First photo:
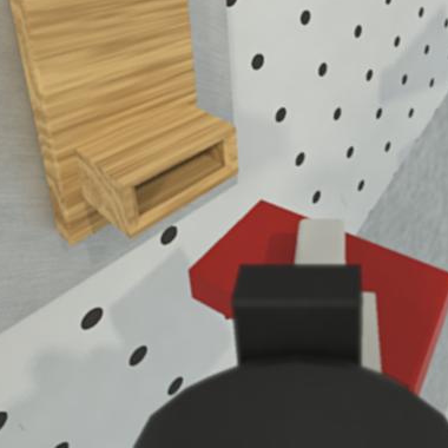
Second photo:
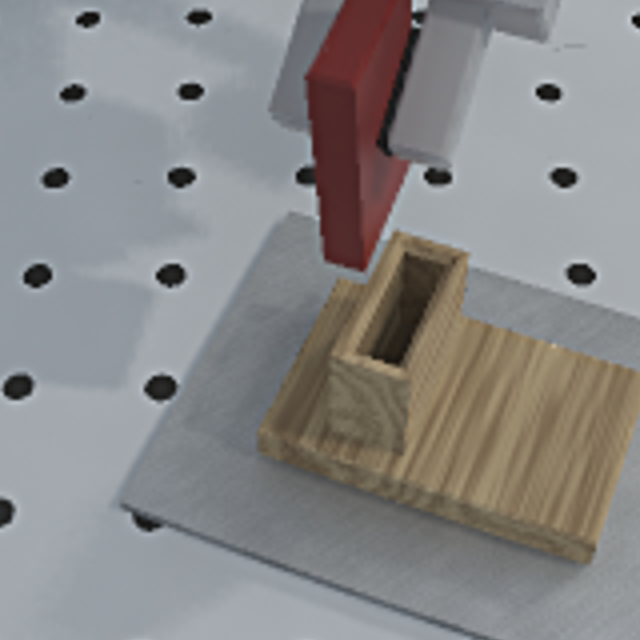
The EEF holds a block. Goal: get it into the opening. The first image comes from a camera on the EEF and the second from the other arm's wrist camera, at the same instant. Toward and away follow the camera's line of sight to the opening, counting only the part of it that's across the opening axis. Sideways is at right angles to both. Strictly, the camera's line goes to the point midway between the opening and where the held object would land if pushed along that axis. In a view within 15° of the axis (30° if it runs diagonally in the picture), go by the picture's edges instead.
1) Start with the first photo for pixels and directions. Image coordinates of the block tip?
[227, 243]
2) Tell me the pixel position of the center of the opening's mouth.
[187, 178]
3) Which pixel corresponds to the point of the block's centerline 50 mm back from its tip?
[382, 314]
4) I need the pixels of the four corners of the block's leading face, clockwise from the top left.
[188, 269], [257, 202], [258, 221], [191, 291]
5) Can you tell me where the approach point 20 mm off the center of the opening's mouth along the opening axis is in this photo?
[228, 203]
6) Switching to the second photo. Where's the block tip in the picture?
[369, 212]
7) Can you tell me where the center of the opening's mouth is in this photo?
[402, 302]
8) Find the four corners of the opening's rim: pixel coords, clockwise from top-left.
[404, 246], [447, 259], [399, 362], [354, 347]
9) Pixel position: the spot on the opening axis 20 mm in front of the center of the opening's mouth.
[406, 245]
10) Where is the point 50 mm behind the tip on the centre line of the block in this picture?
[362, 65]
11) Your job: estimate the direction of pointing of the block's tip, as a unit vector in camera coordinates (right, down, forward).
[0.03, 0.51, 0.86]
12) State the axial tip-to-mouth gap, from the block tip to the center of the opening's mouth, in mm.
22.9 mm
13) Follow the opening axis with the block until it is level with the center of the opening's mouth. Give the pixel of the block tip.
[366, 278]
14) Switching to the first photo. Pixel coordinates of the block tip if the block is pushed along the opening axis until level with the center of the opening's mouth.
[181, 210]
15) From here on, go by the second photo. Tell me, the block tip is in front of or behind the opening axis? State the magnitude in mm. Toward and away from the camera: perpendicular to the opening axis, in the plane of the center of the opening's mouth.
behind, 6.6 mm
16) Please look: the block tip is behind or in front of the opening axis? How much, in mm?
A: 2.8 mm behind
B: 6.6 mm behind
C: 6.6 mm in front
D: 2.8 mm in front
B
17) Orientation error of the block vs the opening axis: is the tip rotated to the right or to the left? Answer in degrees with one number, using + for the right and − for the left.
+2
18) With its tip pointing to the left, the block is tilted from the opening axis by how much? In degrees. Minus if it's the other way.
-2
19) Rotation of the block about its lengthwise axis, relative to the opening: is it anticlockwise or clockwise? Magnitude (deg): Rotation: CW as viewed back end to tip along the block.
anticlockwise, 1 degree
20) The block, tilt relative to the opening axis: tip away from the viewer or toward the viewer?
away
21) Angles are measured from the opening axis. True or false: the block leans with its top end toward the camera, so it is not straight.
True
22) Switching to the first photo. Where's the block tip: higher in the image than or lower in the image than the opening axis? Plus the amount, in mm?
lower, 8.8 mm
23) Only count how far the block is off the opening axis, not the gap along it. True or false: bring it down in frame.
False
